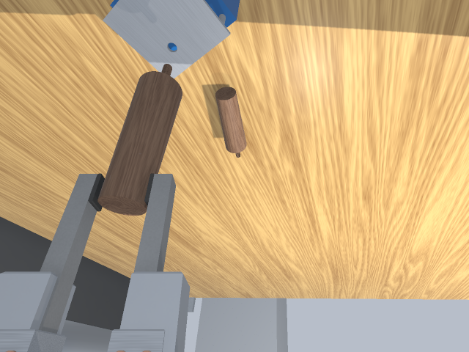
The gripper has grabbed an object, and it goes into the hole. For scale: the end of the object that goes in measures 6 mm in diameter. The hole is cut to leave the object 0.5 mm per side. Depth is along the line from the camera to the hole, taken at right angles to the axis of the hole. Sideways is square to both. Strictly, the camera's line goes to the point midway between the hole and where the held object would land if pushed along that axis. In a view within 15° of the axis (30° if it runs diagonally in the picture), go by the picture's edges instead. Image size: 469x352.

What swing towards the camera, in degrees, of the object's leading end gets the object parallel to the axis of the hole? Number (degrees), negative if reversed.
-3.7
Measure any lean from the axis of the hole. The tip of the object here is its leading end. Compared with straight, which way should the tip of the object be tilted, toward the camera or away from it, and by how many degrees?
Away from the camera, 3.7°
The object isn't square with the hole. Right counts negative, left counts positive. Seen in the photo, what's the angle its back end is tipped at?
-1.9°
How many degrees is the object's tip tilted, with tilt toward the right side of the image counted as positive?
-1.9°
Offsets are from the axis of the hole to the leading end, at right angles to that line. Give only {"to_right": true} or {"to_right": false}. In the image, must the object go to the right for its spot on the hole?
{"to_right": false}
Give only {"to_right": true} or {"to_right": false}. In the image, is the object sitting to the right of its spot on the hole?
{"to_right": true}
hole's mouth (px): (172,47)
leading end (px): (168,67)
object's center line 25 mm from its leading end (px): (159,93)
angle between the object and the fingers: 6.2°
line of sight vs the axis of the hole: 33.3°
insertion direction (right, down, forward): [0.08, -0.81, 0.58]
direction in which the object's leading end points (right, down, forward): [0.08, -0.85, 0.52]
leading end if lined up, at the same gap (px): (164,66)
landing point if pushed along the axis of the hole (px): (175,48)
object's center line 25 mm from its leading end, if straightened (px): (158,90)
